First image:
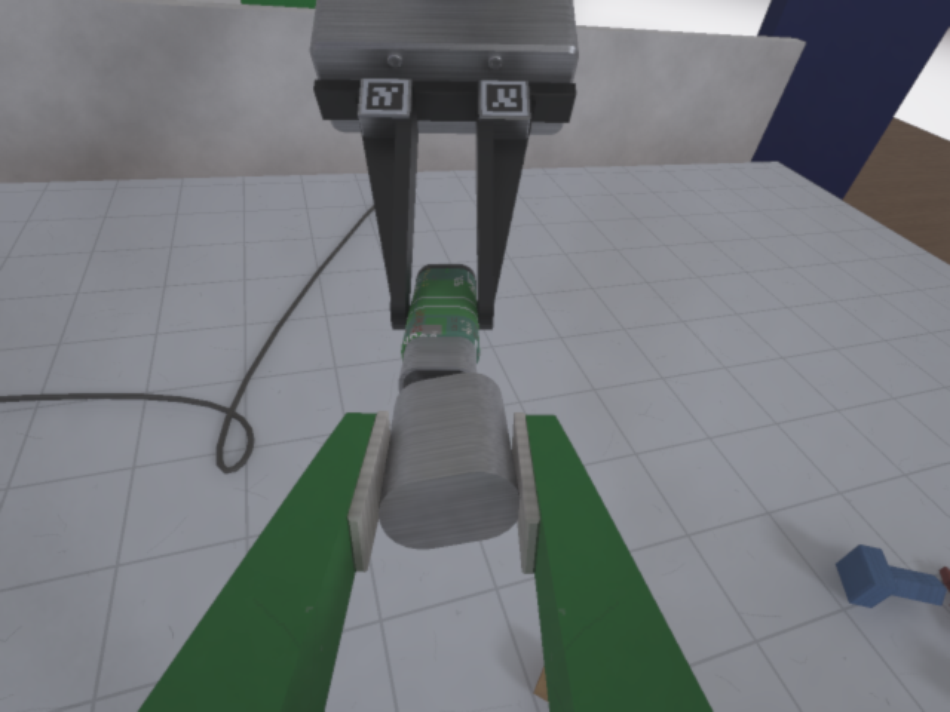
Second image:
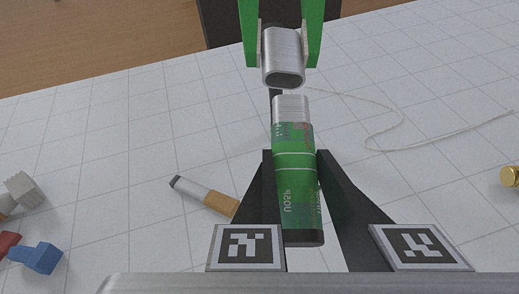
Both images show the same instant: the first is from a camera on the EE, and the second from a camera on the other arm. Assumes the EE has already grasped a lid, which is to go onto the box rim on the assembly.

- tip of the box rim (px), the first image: (438, 386)
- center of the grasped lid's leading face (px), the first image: (449, 405)
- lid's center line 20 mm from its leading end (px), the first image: (449, 463)
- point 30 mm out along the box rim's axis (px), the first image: (431, 466)
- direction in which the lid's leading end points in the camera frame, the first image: [-0.05, -0.47, 0.88]
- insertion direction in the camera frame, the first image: [-0.02, -0.47, 0.88]
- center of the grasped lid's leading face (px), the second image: (284, 80)
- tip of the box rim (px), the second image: (290, 100)
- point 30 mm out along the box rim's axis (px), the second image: (287, 58)
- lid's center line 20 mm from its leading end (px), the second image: (281, 53)
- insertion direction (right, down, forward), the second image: [0.00, 0.89, -0.46]
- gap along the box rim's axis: 11.8 mm
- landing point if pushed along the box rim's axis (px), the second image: (284, 98)
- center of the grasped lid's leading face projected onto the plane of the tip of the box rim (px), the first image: (450, 379)
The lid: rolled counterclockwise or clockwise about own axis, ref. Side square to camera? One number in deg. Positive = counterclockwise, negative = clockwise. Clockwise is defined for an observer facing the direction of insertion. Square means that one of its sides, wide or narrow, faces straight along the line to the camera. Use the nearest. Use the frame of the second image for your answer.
18.6
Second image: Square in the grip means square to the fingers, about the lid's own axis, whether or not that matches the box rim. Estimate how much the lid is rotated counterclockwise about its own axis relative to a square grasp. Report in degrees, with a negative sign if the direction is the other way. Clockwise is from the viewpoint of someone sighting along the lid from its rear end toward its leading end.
11.2
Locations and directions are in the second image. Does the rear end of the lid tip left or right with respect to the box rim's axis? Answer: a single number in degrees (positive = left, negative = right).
1.6
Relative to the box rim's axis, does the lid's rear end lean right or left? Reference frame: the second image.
left
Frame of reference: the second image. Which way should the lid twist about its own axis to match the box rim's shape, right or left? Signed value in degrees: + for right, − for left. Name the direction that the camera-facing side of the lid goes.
-11.2
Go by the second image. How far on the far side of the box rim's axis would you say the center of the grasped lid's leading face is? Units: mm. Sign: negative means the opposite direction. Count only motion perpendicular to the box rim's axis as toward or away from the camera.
-2.5
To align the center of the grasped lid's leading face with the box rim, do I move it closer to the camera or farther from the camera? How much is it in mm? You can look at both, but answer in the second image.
2.5 mm farther
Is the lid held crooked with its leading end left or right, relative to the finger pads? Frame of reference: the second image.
right
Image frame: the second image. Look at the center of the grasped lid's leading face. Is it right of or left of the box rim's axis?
left
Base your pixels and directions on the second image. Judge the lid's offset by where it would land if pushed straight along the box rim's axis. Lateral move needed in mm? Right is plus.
2.7 mm
